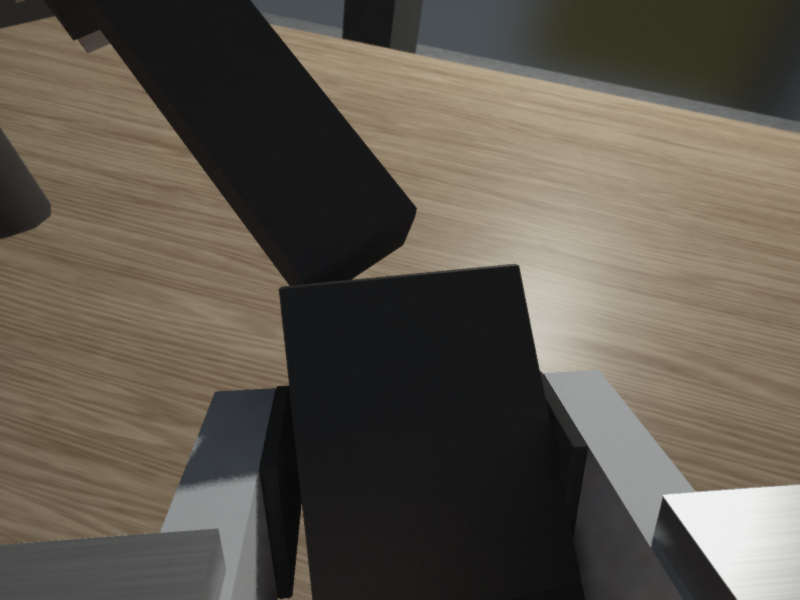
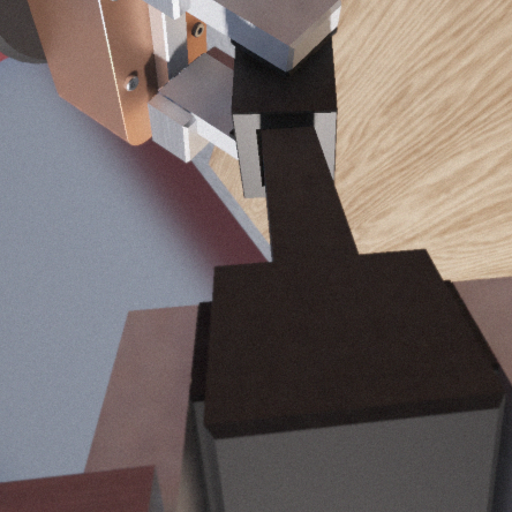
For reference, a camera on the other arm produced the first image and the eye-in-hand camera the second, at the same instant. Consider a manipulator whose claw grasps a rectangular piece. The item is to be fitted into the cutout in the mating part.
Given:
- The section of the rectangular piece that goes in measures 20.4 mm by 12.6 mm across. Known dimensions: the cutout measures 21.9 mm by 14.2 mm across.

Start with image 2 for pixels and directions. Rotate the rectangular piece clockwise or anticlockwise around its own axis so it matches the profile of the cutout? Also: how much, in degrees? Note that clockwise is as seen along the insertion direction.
0.0 degrees
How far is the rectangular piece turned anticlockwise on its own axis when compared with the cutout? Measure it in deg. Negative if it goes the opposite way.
0.0
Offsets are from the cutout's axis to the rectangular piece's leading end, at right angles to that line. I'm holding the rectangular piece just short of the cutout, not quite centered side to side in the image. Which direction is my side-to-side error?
Rightward.
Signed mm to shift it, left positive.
0.6 mm
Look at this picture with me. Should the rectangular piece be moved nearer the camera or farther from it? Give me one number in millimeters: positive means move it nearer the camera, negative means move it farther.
-3.3 mm
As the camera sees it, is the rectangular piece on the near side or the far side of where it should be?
the near side
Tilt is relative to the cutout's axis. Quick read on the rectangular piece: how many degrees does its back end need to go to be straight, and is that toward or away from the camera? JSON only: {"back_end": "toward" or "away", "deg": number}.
{"back_end": "away", "deg": 28.6}
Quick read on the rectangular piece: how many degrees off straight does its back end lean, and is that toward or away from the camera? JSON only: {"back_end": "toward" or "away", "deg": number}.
{"back_end": "toward", "deg": 28.6}
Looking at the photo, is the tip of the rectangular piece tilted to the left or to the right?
To the left.
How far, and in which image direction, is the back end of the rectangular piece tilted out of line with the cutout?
3.7° to the right
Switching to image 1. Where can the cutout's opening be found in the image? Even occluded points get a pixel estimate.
x=388, y=294
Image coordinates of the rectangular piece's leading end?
x=362, y=262
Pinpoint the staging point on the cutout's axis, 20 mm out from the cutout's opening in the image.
x=370, y=173
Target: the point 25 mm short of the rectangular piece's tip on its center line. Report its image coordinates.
x=269, y=142
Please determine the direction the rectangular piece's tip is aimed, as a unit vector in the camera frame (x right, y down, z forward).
[0.61, 0.78, -0.14]
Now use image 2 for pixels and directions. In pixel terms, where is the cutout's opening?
x=287, y=158
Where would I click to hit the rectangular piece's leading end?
x=289, y=167
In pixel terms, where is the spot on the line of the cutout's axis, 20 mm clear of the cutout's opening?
x=287, y=223
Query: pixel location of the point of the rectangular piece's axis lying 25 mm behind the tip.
x=298, y=210
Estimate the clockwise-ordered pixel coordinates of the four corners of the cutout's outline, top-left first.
x=255, y=129, x=315, y=127, x=315, y=185, x=261, y=186
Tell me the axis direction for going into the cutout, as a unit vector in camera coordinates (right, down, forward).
[-0.04, -0.81, 0.58]
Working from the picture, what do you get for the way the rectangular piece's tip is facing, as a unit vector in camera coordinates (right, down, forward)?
[-0.12, -0.43, 0.89]
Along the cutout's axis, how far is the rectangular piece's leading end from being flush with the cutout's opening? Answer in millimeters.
5.6 mm
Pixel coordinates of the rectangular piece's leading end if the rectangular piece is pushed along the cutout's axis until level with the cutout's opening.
x=289, y=149
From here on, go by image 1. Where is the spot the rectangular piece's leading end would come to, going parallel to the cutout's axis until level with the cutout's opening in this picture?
x=366, y=298
